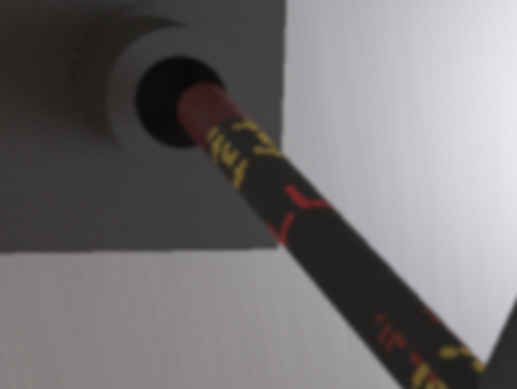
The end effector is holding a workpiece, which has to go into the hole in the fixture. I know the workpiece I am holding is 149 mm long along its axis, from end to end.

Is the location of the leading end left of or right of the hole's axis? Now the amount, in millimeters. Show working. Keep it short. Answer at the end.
Leading end at (202, 107), hole at (182, 102)
Gap along the axis ≈ 12.6 mm
Pushed straight in, it lands at (186, 97)
Its miss has a component of 5.0 px right
Scale that way ≈ 6.38 px/mm
Offset = 5.0 / 6.38 = 0.8 mm
Answer: Right, 0.8 mm
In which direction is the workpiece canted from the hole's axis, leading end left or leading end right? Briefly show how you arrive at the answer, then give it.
Leading end at (202, 107)
50 mm back along its center line: (331, 251)
If it were straight, that would be at (288, 163)
The difference has a component of 41.6 px right
At about 8.4 px/mm, that's 41.6 / 8.4 = 5.0 mm
Its rear end leans asin(5.0 / 50) = 6° that way, so its leading end points left
Answer: Left
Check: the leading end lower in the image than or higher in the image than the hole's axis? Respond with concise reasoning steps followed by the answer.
Leading end at (202, 107), hole at (182, 102)
Gap along the axis ≈ 12.6 mm
Pushed straight in, it lands at (186, 97)
Its miss has a component of 5.3 px up in the image
Scale that way ≈ 6.41 px/mm
Offset = 5.3 / 6.41 = 0.8 mm
Answer: Higher
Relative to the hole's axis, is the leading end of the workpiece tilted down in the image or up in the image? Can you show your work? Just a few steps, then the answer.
Leading end at (202, 107)
50 mm back along its center line: (331, 251)
If it were straight, that would be at (288, 163)
The difference has a component of 94.5 px down in the image
At about 8.49 px/mm, that's 94.5 / 8.49 = 11.1 mm
Its rear end leans asin(11.1 / 50) = 13° that way, so its leading end points up in the image
Answer: Up
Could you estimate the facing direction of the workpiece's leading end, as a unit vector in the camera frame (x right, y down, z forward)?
[-0.48, -0.49, 0.73]
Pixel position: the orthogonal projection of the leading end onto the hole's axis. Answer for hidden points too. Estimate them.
(197, 113)
